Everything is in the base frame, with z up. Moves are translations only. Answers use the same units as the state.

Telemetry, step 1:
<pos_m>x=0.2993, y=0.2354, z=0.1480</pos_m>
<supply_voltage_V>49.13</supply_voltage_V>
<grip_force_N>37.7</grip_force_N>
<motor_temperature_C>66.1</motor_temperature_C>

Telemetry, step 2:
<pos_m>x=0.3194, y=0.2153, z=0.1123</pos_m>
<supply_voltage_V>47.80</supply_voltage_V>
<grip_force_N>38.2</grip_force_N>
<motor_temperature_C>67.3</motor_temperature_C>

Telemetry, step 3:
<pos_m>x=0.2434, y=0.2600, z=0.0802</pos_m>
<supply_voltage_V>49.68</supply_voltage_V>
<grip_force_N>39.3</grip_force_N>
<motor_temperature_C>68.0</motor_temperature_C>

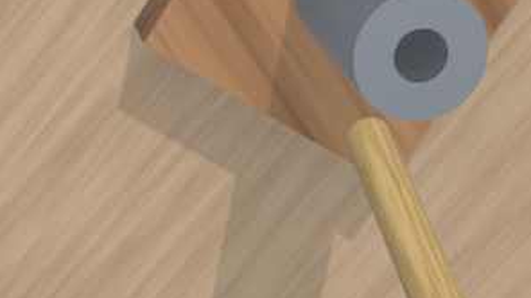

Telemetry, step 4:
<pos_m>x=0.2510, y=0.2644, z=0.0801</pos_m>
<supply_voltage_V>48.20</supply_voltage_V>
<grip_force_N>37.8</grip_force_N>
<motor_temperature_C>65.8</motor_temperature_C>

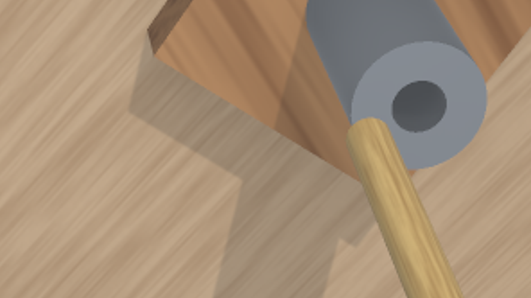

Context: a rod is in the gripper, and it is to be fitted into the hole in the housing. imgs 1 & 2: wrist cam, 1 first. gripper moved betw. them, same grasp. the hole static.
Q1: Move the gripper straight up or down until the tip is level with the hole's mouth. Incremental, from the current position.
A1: x=0.0000, y=0.0000, z=-0.0077

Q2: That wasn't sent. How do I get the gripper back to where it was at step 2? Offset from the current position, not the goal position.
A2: x=0.0684, y=-0.0491, z=0.0322
